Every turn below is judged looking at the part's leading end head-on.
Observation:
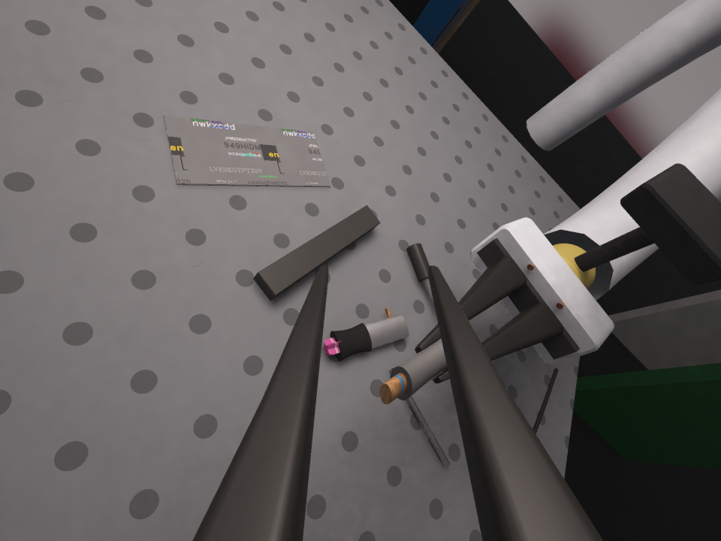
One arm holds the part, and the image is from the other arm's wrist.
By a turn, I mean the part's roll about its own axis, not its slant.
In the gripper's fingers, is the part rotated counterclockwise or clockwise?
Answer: Counterclockwise
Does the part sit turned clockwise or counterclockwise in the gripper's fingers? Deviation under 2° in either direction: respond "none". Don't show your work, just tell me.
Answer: Counterclockwise
